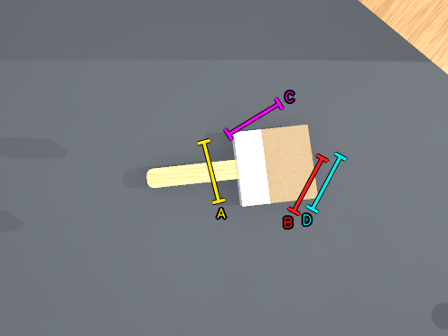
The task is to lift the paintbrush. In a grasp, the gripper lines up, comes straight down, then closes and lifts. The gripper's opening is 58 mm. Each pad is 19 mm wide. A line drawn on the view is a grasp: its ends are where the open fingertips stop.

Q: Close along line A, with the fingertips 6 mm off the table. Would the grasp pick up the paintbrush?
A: Yes.
